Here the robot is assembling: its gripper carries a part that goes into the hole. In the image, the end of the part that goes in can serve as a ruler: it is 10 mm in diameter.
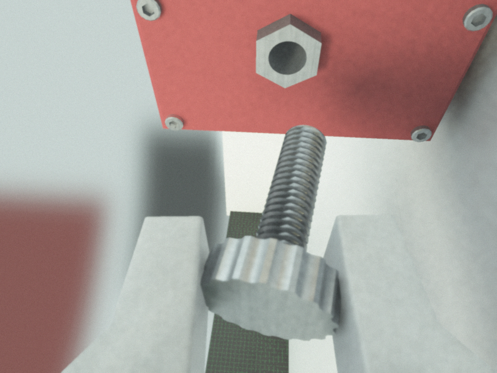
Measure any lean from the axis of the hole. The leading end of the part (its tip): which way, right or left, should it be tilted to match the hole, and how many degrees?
Left, 10.3°
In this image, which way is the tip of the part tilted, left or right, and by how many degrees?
Right, 10.3 degrees
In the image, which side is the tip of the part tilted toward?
Right
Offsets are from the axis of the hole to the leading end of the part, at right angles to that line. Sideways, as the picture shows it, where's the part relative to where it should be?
Too far right
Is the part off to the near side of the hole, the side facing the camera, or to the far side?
far
